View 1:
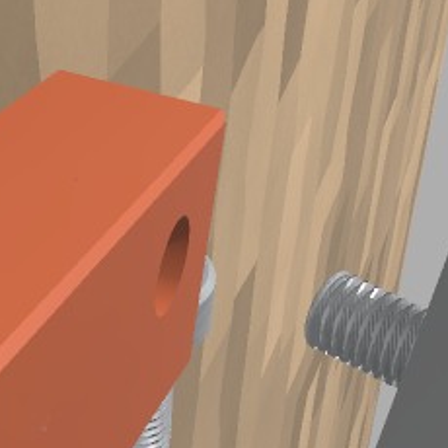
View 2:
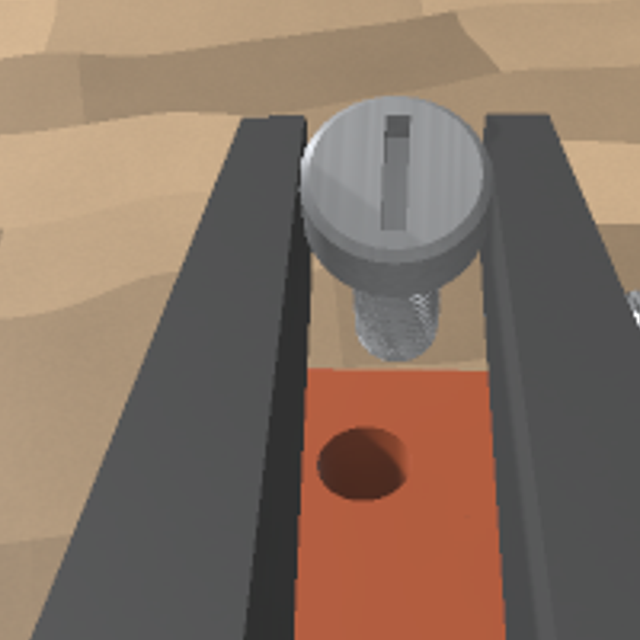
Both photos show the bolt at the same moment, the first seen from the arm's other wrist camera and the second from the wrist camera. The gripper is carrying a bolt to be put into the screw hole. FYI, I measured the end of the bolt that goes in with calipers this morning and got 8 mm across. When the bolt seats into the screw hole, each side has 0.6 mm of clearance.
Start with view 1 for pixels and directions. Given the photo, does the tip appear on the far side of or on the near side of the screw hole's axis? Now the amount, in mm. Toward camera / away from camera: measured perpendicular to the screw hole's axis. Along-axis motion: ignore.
6.7 mm to the far side
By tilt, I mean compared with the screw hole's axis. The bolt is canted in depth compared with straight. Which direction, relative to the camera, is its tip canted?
Away from the camera
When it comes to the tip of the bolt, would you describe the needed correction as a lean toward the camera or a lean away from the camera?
Toward
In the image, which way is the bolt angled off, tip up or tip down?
Tip up
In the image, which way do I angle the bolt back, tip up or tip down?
Tip down
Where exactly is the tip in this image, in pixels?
(326, 308)
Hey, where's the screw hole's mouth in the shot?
(172, 266)
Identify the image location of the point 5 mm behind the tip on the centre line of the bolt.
(372, 329)
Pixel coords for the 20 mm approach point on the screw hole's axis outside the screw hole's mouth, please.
(391, 319)
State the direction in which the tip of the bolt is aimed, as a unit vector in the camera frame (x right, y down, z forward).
[-0.87, -0.39, 0.32]
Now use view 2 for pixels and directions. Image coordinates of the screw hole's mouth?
(364, 463)
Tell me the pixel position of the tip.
(397, 325)
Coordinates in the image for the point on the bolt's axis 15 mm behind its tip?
(396, 253)
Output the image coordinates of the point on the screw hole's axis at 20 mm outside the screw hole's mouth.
(354, 320)
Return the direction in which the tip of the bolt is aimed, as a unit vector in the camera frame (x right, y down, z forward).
[0.01, 0.47, 0.88]
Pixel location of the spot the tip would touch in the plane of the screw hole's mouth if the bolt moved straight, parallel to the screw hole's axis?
(400, 418)
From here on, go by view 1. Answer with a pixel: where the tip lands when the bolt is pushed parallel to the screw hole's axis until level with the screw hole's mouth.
(187, 273)
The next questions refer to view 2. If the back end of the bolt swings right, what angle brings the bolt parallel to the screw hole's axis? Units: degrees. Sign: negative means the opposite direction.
-0.4
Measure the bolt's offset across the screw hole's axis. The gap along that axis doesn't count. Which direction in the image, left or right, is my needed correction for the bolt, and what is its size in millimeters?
Left, 3.9 mm
